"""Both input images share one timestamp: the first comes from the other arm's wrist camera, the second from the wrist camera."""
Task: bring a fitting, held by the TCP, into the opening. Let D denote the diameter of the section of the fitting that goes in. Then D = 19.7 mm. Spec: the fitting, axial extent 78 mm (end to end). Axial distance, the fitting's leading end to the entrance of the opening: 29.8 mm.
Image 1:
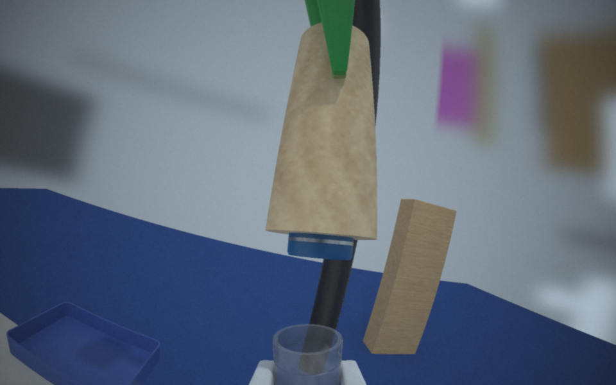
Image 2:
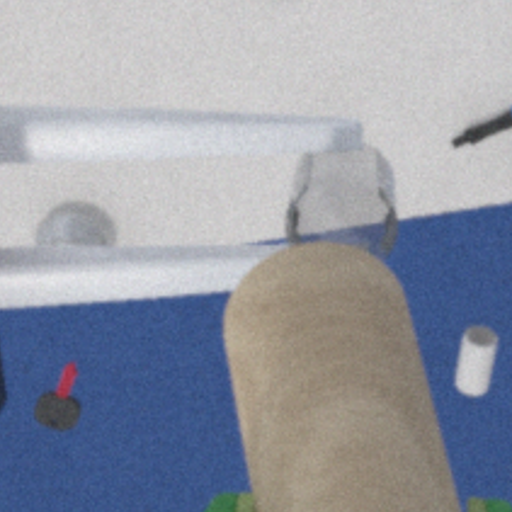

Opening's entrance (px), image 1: [307, 338]
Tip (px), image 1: [319, 257]
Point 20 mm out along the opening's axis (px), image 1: [307, 283]
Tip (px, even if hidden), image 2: [312, 305]
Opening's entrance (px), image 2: [341, 226]
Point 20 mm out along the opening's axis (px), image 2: [339, 265]
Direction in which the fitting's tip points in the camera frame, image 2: [-0.10, -0.38, 0.92]
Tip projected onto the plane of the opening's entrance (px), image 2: [318, 242]
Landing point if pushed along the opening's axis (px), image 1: [318, 344]
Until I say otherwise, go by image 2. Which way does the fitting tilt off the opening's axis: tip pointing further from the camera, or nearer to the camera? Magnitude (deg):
Nearer, 4°
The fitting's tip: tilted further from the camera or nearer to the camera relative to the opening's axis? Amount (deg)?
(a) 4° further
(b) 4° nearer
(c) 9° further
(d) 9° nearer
b
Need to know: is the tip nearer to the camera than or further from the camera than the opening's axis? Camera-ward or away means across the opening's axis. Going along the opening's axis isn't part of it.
Further
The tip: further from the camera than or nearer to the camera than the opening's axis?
Further
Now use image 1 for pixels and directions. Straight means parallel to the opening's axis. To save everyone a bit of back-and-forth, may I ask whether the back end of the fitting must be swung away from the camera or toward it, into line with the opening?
Toward
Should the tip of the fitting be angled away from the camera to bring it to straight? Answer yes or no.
yes
